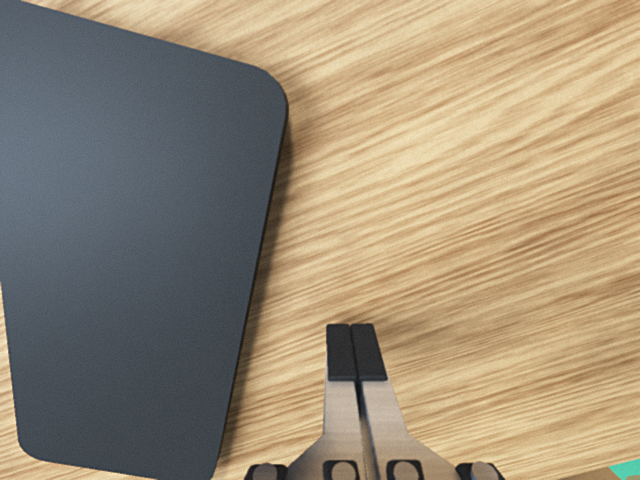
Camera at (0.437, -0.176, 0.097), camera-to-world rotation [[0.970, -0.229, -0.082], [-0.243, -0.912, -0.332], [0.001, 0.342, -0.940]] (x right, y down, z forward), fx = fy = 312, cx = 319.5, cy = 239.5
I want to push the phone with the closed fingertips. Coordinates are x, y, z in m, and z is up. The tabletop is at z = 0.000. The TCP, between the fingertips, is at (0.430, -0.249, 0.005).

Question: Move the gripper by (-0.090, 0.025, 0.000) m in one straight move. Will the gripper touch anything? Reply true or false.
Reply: true

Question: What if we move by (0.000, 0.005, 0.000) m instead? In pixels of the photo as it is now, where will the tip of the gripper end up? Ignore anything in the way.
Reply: (346, 331)

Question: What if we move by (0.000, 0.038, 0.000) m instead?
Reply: (323, 244)

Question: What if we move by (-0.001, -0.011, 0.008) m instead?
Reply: (355, 383)
